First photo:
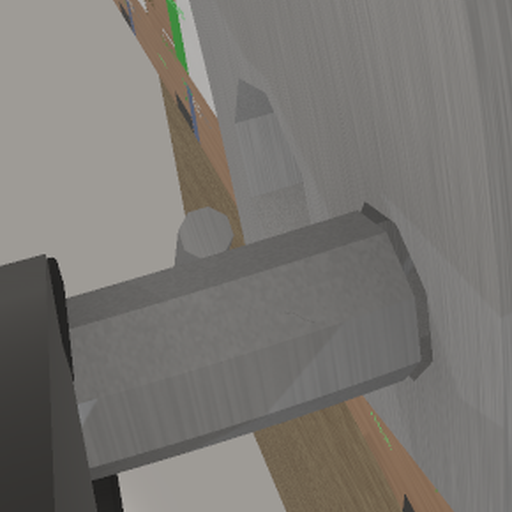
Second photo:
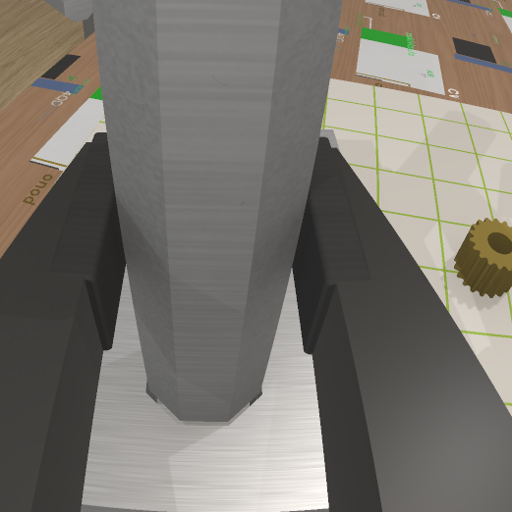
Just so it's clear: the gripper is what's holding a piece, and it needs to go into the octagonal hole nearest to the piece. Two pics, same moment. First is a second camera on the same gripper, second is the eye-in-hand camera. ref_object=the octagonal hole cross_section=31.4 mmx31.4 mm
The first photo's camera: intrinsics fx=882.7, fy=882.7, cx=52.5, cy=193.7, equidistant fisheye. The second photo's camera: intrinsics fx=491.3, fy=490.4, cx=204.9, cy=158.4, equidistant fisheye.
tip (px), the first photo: (382, 295)
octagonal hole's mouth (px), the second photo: (204, 373)
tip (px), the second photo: (205, 372)
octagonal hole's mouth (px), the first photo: (390, 292)
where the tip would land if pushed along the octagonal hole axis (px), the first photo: (391, 292)
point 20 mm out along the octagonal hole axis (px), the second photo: (205, 338)
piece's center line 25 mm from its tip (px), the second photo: (206, 325)
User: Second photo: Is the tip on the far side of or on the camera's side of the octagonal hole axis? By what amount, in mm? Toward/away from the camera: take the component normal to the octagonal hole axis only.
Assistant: 1 mm to the camera's side
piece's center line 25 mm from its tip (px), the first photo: (252, 338)
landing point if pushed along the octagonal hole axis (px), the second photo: (205, 375)
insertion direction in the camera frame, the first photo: [0.96, -0.28, 0.00]
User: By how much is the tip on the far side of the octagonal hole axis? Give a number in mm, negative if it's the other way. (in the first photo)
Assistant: -1
